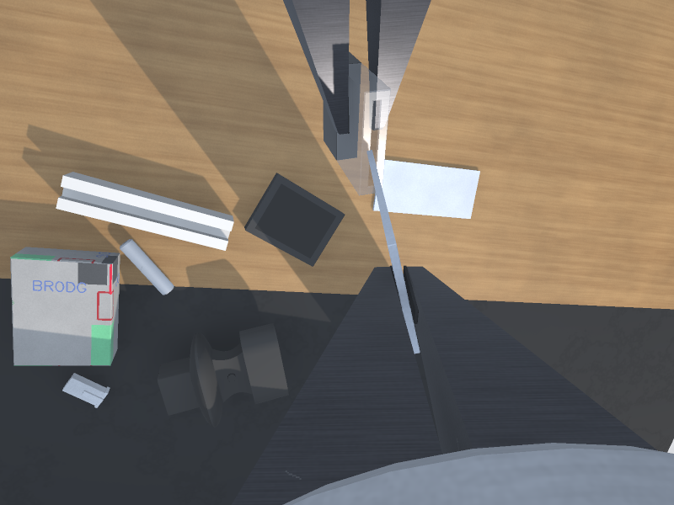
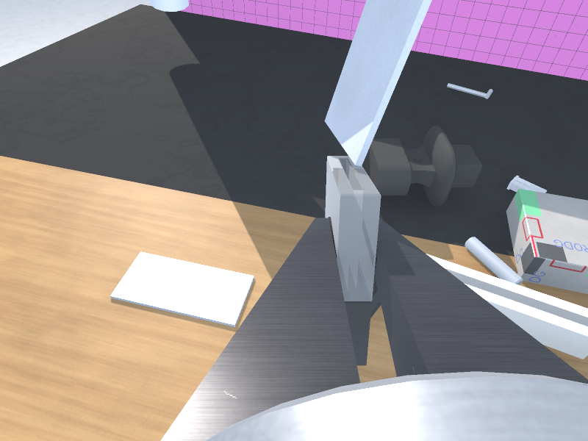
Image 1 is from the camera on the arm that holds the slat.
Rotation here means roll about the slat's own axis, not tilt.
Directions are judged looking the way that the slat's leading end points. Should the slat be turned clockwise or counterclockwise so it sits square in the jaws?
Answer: Clockwise
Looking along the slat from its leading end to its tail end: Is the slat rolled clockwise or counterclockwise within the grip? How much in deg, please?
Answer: Clockwise, 13 degrees
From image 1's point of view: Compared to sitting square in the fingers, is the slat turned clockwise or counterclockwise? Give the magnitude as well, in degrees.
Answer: Counterclockwise, 13 degrees
